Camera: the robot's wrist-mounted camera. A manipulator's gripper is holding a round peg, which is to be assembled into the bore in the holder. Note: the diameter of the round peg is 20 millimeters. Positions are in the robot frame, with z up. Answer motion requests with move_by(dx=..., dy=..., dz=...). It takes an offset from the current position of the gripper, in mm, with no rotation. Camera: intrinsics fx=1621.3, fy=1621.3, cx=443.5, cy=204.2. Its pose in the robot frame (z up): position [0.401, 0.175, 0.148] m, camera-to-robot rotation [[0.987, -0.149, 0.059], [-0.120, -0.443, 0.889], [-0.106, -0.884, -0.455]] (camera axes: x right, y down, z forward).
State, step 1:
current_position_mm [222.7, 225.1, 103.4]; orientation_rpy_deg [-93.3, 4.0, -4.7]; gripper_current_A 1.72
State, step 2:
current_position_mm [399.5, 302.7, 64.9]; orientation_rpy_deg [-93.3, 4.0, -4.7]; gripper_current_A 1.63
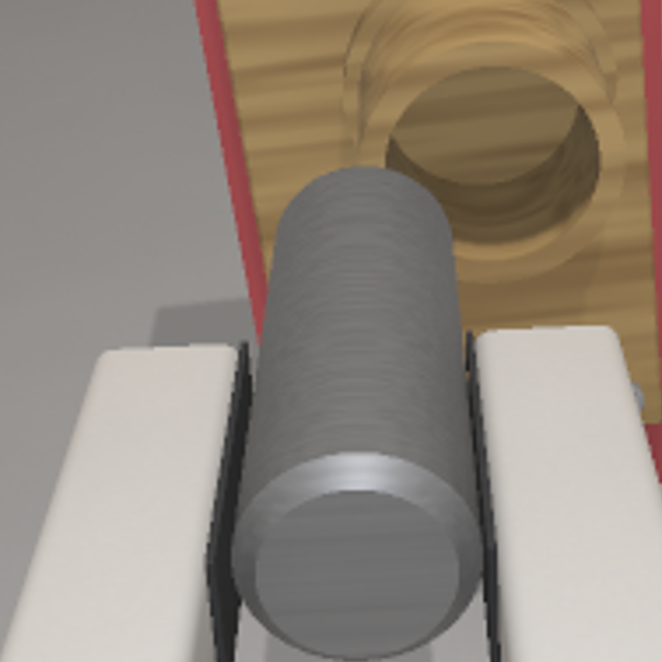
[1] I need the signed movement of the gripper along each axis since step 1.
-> [176.8, 77.6, -38.5]

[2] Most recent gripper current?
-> 1.63 A

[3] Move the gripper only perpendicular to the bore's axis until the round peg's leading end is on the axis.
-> move_by(dx=15.4, dy=-1.2, dz=5.9)
